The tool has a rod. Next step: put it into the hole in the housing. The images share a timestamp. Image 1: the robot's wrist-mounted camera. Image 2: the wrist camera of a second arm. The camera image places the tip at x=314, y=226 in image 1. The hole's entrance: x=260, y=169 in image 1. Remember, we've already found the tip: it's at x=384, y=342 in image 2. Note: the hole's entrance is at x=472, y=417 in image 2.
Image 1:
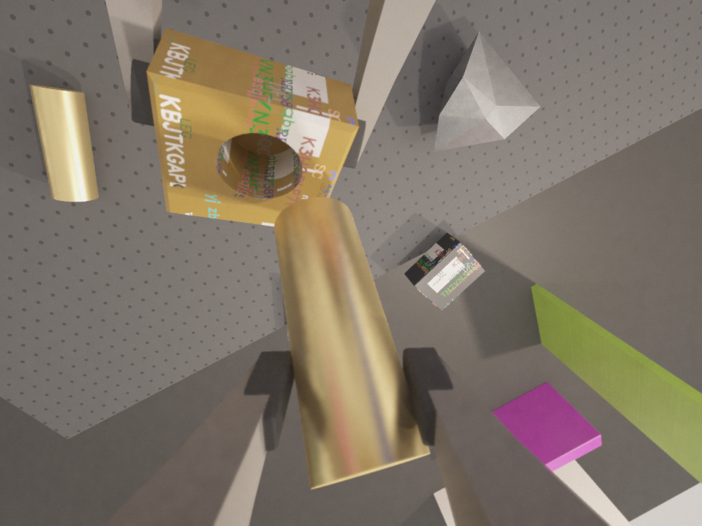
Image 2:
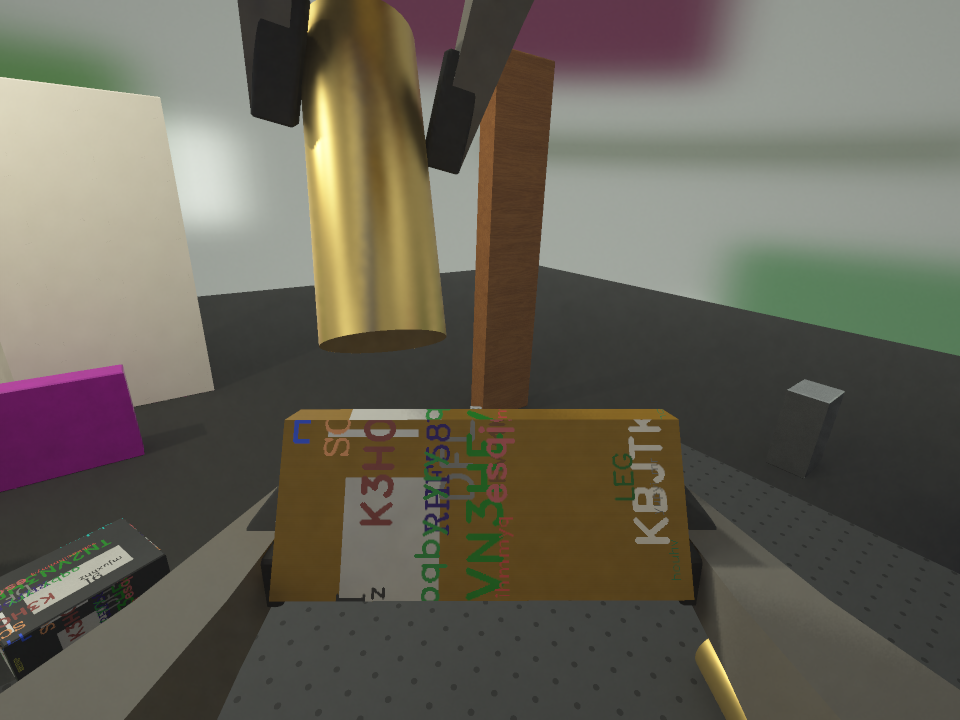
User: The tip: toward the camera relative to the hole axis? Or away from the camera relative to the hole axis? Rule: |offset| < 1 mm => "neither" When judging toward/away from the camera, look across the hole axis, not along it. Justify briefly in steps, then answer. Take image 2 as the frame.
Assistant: Image 2: tip at x=384, y=342, hole at x=472, y=417
Image 1: tip at x=314, y=226, hole at x=260, y=169
Let g be the gap along the axis, d the offset away from image 2's camera, and s the offset to the right in image 2
s ≈ -18.6 mm
In image 2 it looks 16.3 mm out along the axis: 1.0 g - 0.06 d - 0.01 s = 16.3
In image 1 it looks 16.6 mm out along the axis: 0.67 g + 0.74 d + 0.04 s = 16.6
Solving: g = 16.6 mm, d = 8.4 mm
Answer: Away
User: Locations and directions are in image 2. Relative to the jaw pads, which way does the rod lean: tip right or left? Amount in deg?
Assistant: Right, 12°
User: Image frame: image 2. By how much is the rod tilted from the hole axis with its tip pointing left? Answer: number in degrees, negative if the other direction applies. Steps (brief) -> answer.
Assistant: Tip at x=384, y=342
50 mm back along its center line: x=365, y=133
If it were straight, that would be at x=393, y=142
The difference has a component of 26.5 px left
At about 4.28 px/mm, that's 26.5 / 4.28 = 6.2 mm
Its rear end leans asin(6.2 / 50) = 7° that way, so its tip points right
Answer: -7
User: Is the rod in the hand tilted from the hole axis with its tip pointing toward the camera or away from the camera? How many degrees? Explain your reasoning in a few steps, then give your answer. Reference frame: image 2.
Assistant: Tip at x=384, y=342
50 mm back along its center line: x=365, y=133
If it were straight, that would be at x=393, y=142
The difference has a component of 7.8 px toward the camera
At about 2.8 px/mm, that's 7.8 / 2.8 = 2.8 mm
Its rear end leans asin(2.8 / 50) = 3° that way, so its tip points away from the camera
Answer: Away, 3°
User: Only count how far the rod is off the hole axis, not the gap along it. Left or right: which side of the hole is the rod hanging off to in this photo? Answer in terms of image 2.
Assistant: left
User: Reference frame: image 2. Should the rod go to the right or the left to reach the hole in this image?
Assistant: The right
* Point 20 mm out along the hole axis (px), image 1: x=257, y=213
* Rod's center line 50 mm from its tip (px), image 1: x=347, y=367
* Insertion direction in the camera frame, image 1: [-0.11, -0.83, 0.55]
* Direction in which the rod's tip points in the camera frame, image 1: [-0.24, -0.80, 0.55]
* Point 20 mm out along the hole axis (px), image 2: x=472, y=321
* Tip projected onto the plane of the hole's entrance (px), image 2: x=381, y=419
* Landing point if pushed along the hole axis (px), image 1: x=312, y=191
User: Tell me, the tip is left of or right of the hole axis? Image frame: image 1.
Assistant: Right
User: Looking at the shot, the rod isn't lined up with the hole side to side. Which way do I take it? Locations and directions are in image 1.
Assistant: Left
